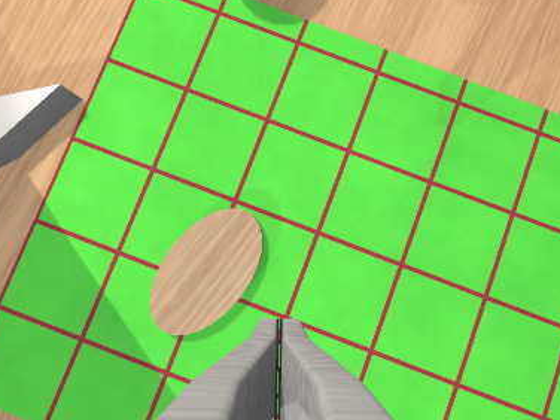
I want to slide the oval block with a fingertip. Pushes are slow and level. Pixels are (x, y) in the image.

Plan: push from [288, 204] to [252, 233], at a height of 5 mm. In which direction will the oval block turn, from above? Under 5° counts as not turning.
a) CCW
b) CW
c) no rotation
c

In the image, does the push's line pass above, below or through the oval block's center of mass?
Through it
